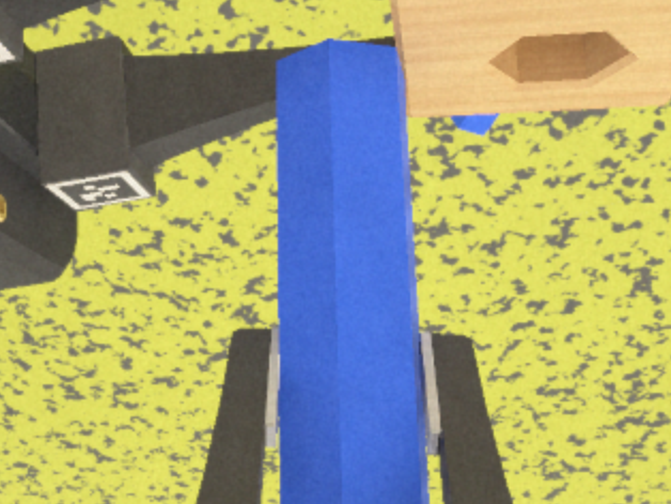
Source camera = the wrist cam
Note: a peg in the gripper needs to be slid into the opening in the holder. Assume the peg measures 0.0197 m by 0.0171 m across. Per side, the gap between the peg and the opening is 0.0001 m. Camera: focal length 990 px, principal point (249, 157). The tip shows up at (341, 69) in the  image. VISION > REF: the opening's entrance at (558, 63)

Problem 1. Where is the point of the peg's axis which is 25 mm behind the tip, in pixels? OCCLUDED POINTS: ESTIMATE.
(346, 234)
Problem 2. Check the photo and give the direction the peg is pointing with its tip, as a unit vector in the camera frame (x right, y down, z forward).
[0.00, -0.93, 0.36]
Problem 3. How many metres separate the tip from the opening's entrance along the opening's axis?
0.0011 m
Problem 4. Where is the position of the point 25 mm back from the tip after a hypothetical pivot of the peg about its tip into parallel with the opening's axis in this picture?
(342, 235)
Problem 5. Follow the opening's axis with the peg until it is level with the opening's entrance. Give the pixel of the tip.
(341, 62)
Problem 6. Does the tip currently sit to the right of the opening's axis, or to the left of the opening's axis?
Left
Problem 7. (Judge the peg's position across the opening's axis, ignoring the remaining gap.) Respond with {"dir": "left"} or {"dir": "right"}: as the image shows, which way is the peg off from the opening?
{"dir": "left"}
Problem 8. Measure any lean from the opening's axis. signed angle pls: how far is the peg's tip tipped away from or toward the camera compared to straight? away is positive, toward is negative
+2°
